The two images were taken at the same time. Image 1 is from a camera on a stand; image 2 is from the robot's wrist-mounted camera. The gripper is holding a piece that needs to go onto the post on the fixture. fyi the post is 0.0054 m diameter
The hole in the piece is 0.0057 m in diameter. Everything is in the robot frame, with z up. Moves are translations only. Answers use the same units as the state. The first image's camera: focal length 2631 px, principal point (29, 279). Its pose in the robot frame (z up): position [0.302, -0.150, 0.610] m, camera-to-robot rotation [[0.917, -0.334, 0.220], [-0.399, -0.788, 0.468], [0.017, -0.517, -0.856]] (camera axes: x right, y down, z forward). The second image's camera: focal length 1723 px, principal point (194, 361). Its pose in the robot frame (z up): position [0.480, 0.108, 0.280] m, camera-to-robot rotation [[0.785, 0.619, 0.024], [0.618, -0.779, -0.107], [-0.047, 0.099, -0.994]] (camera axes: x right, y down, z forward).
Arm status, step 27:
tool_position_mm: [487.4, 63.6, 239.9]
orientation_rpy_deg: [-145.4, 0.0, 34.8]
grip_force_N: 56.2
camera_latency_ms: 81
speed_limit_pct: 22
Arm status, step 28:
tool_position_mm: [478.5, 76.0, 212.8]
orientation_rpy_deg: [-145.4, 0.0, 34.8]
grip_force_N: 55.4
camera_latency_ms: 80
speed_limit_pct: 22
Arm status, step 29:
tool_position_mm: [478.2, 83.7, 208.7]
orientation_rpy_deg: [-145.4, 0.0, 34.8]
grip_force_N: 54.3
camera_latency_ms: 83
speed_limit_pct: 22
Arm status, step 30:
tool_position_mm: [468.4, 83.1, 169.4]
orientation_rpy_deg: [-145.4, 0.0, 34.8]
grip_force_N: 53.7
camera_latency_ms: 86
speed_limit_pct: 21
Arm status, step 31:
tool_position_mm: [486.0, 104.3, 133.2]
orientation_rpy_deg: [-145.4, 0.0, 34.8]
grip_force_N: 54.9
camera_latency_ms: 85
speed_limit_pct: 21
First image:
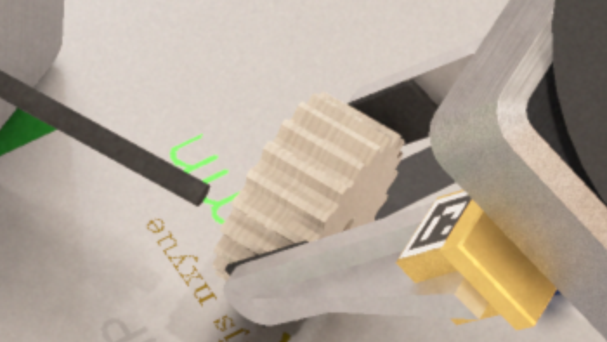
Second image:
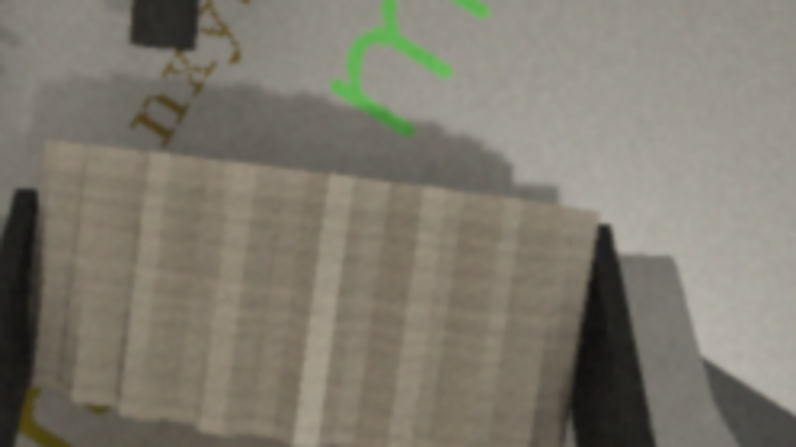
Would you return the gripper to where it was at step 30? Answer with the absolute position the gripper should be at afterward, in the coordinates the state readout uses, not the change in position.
[468.4, 83.1, 169.4]
